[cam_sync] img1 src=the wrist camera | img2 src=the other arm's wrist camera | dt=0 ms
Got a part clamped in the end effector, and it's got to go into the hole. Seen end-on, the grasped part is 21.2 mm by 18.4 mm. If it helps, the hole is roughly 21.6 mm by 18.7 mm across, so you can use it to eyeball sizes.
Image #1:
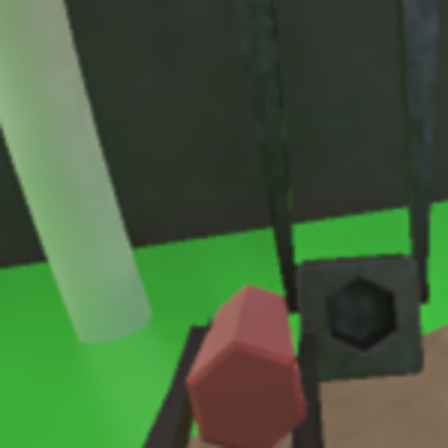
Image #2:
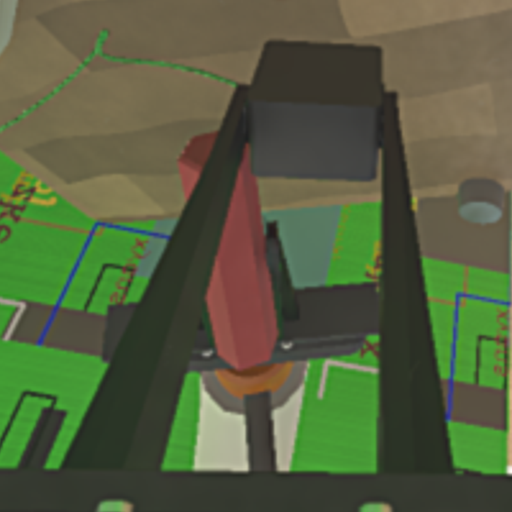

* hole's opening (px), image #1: (362, 315)
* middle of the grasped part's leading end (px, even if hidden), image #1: (255, 320)
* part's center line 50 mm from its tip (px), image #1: (251, 355)
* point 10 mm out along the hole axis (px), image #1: (364, 320)
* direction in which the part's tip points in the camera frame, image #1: [-0.12, -0.14, 0.98]
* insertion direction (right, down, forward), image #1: [-0.05, -0.12, 0.99]
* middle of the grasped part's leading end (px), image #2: (214, 147)
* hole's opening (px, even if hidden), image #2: (320, 147)
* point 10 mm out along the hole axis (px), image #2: (319, 174)
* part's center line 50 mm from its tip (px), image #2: (235, 269)
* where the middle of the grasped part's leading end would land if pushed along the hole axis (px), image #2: (214, 145)
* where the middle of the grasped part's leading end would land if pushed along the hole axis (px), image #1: (255, 319)
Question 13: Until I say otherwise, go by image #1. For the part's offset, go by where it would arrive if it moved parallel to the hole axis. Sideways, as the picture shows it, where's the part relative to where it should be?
Too far left
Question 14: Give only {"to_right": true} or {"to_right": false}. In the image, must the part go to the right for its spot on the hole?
{"to_right": true}
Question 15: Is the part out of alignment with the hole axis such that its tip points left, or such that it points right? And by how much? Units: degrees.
left, 4°
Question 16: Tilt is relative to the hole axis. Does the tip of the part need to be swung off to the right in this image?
Yes.
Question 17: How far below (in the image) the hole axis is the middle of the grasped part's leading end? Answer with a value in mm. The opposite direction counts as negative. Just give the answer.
+0.9
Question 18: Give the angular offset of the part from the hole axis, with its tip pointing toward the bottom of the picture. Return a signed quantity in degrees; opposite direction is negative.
-1
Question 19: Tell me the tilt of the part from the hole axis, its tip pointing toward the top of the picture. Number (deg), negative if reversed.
+1
